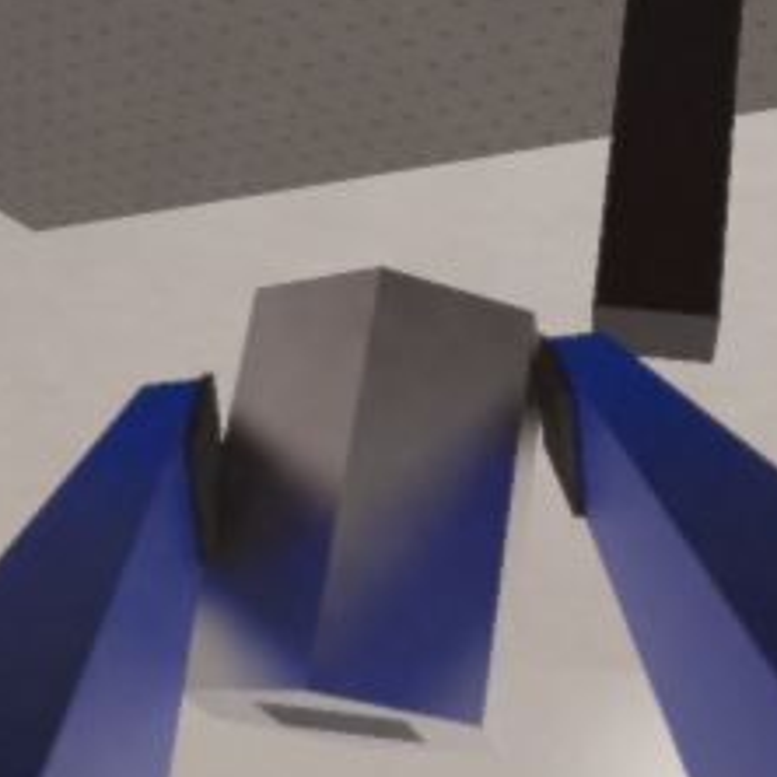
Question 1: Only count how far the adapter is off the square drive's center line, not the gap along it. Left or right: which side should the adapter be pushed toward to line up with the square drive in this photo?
right
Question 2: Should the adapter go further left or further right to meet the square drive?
right
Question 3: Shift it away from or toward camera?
Away
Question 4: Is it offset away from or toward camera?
Toward
